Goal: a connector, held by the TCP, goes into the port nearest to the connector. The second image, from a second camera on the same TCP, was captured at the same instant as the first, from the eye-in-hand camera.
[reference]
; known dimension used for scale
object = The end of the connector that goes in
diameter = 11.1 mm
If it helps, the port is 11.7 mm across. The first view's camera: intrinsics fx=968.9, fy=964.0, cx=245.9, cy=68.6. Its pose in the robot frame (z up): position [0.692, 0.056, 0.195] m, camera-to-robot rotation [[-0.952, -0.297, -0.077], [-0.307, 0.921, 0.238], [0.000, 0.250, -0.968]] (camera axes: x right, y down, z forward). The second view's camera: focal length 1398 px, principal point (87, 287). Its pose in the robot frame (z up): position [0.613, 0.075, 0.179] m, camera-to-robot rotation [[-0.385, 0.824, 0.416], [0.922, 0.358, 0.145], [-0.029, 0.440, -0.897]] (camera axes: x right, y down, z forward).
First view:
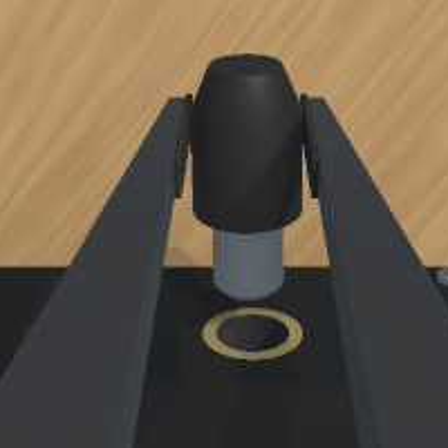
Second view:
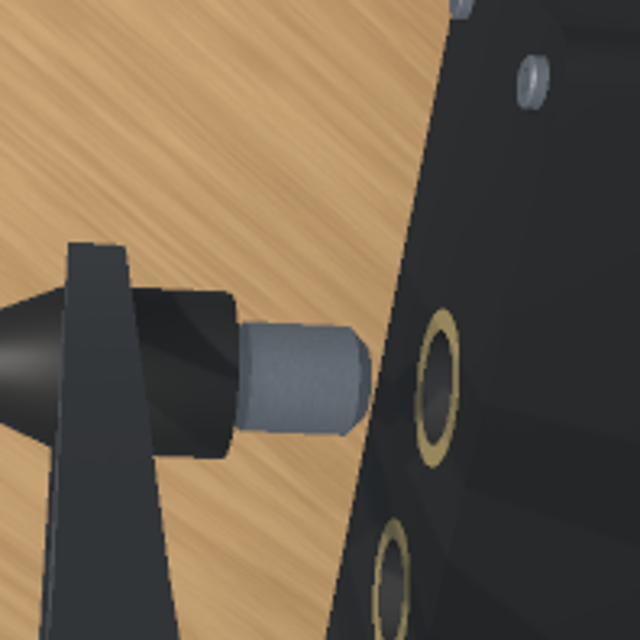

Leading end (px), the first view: (248, 288)
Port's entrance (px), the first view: (252, 332)
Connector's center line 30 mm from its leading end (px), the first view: (246, 111)
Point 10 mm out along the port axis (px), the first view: (252, 275)
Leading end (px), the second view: (362, 381)
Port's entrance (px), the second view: (436, 387)
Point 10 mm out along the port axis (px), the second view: (338, 379)
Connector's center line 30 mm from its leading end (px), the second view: (67, 367)
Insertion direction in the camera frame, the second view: [1.00, 0.09, 0.01]
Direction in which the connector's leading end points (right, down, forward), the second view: [1.00, 0.05, 0.05]
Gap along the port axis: 7.3 mm
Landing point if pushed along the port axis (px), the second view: (433, 387)
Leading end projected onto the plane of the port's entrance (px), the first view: (248, 329)

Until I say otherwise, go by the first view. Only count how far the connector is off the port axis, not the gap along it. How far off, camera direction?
1.0 mm too far from the camera.

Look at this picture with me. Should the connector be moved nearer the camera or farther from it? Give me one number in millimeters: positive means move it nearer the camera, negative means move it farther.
+1.0 mm

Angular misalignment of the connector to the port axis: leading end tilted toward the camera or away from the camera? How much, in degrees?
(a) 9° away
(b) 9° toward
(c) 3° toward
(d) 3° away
d

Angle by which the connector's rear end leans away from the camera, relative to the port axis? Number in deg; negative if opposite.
-3

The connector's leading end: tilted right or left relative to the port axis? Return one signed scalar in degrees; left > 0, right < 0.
-1

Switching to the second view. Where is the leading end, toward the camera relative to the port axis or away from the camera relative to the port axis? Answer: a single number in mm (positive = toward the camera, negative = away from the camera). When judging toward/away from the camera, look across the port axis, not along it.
-1.2
